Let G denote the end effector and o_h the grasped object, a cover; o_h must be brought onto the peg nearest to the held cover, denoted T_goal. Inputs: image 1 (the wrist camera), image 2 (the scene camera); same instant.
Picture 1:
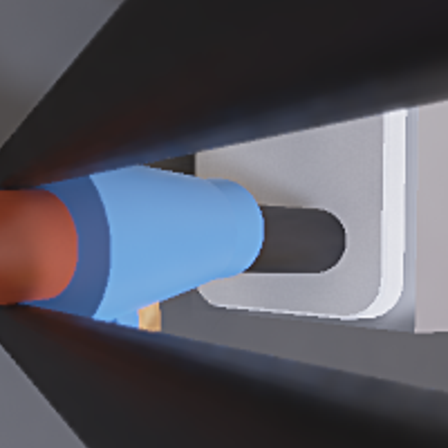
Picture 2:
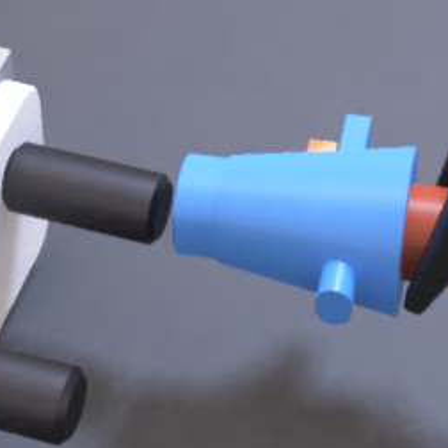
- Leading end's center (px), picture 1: (217, 228)
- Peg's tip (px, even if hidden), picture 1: (211, 237)
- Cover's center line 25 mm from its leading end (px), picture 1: (137, 235)
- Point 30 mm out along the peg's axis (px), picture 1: (113, 233)
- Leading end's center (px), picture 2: (183, 203)
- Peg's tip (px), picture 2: (163, 211)
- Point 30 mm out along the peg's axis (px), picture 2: (287, 240)
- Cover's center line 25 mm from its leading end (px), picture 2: (290, 217)
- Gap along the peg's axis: 5.4 mm
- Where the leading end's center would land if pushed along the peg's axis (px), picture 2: (161, 198)
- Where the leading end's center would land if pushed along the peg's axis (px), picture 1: (233, 229)
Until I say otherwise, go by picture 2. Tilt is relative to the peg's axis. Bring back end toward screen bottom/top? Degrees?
Toward screen bottom, 6°
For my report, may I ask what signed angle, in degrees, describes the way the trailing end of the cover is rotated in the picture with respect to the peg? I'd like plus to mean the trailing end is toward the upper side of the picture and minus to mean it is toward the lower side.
+6°
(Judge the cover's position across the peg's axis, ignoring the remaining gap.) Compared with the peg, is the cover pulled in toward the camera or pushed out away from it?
Pulled in
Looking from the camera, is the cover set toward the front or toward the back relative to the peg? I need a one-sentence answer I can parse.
It is set toward the front.
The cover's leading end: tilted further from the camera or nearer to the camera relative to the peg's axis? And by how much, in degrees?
1° nearer
